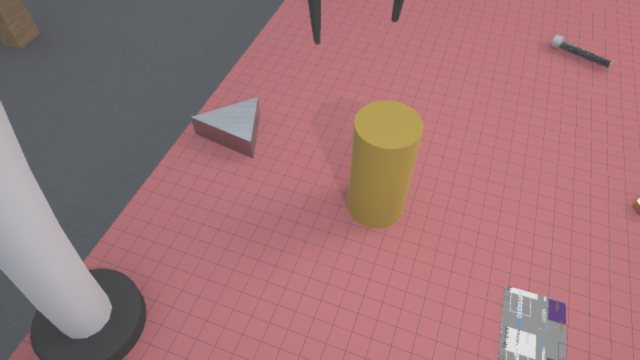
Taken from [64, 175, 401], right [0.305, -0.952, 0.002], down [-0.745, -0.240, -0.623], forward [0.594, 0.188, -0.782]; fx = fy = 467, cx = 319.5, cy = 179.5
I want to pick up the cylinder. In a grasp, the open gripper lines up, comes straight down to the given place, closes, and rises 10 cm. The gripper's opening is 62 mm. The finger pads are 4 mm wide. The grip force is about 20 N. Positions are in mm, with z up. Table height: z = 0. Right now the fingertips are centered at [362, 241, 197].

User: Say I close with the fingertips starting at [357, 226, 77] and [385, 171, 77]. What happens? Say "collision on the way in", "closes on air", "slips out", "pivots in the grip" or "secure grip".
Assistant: collision on the way in
